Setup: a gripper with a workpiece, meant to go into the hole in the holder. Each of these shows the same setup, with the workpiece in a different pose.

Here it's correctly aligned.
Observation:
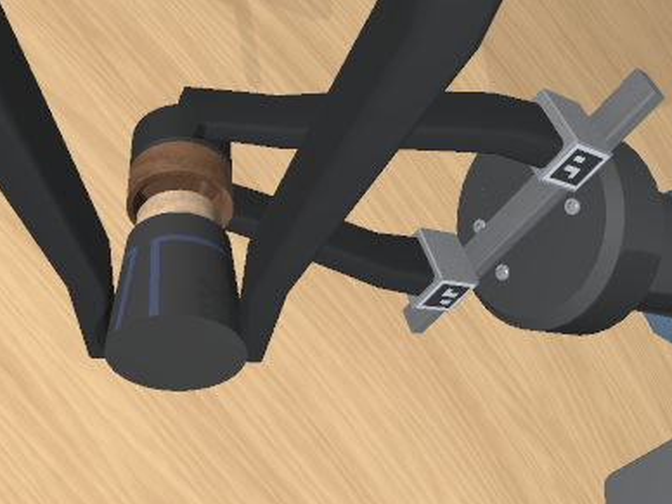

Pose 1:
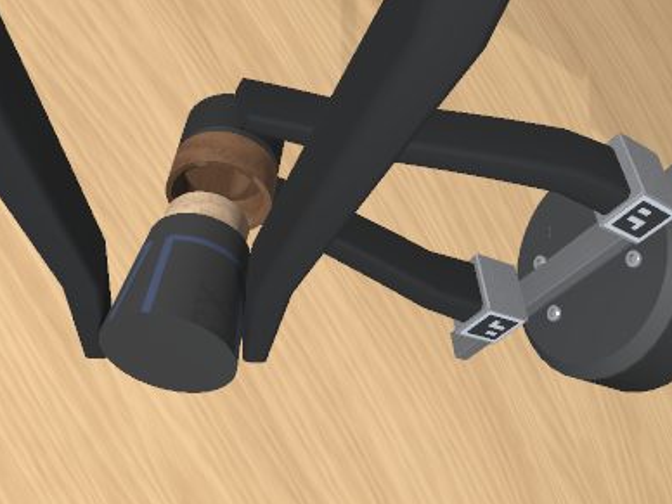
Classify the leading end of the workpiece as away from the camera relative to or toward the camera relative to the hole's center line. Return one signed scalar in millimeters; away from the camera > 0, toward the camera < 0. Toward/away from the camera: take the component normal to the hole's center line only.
2
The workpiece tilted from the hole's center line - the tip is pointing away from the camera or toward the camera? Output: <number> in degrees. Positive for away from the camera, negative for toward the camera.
1
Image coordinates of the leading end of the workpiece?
(208, 220)
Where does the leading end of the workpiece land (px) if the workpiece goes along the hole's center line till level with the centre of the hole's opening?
(212, 203)
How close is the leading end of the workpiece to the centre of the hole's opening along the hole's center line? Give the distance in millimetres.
5 mm

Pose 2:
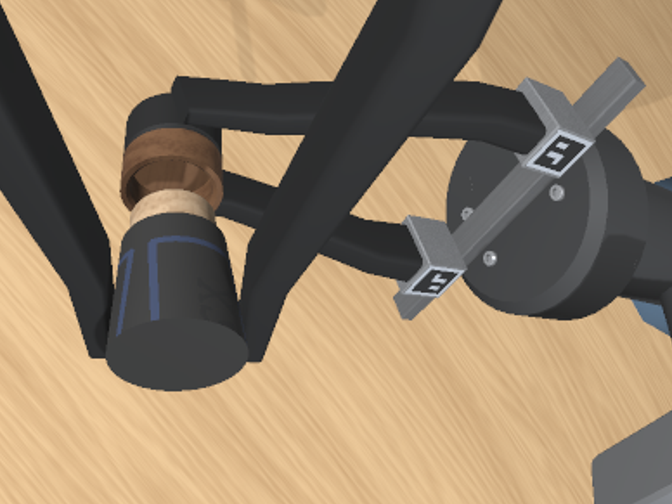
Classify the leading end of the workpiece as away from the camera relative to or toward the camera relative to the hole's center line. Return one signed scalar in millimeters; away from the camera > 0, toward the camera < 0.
-3
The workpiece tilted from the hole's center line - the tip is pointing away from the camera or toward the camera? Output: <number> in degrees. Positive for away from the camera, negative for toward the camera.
-2
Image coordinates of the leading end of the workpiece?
(172, 216)
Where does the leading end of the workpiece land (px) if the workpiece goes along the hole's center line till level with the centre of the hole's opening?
(173, 183)
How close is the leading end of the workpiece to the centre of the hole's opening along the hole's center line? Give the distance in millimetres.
10 mm

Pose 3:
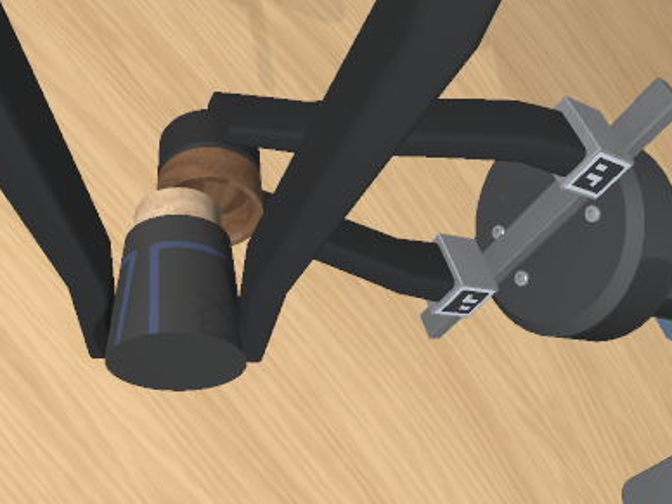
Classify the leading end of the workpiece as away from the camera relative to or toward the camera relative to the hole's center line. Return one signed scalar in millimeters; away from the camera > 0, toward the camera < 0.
-3
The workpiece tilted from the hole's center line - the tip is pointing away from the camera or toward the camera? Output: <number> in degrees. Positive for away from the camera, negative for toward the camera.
-8
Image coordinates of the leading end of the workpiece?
(178, 212)
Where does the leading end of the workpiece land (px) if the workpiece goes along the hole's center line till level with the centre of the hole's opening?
(178, 204)
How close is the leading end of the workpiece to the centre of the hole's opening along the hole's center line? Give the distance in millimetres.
2 mm
